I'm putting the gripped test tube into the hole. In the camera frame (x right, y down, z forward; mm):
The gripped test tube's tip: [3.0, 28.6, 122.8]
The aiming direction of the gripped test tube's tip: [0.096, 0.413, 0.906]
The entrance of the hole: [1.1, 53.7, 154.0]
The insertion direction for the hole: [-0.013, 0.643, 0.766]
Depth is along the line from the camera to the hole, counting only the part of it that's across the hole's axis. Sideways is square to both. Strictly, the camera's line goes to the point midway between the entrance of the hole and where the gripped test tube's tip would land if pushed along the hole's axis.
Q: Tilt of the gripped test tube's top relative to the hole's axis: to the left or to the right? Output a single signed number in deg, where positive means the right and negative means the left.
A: -5
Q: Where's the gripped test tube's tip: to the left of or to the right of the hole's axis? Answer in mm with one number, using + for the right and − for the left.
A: 1
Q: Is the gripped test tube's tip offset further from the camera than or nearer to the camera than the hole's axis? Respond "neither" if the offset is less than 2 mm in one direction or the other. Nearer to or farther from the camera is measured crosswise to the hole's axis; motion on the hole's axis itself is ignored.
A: neither
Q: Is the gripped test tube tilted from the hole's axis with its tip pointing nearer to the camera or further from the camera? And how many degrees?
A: 16 degrees further
